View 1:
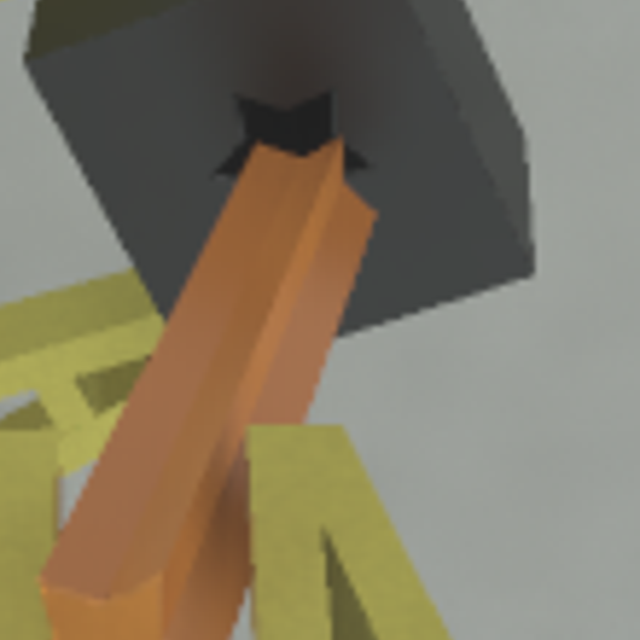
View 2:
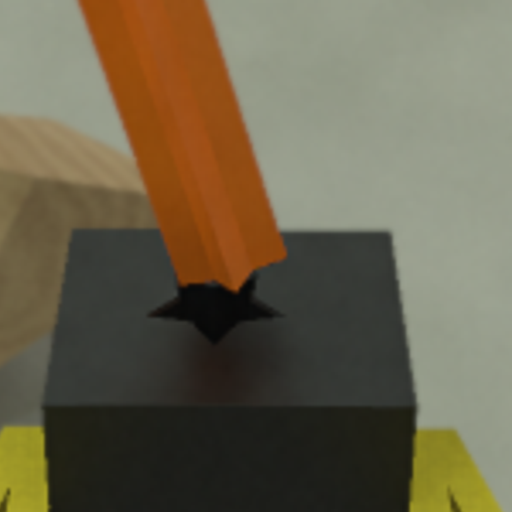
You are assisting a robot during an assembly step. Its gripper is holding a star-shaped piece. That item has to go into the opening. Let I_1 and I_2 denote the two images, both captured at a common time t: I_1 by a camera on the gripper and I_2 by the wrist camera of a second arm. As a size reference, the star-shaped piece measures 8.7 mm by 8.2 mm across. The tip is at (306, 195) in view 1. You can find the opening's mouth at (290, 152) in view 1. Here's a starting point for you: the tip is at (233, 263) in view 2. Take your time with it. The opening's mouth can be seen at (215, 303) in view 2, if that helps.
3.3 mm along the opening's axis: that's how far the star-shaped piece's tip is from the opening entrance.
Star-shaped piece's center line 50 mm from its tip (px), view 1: (160, 540)
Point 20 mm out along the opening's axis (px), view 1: (278, 340)
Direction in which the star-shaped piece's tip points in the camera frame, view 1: [0.15, -0.27, 0.95]
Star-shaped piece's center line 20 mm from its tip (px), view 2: (157, 39)
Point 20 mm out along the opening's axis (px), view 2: (215, 75)
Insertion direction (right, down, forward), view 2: [-0.01, 0.86, 0.51]
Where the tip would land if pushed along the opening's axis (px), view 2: (233, 298)
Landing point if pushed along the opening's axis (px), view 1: (308, 166)
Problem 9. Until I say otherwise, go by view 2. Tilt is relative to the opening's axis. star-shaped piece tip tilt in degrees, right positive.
16.2
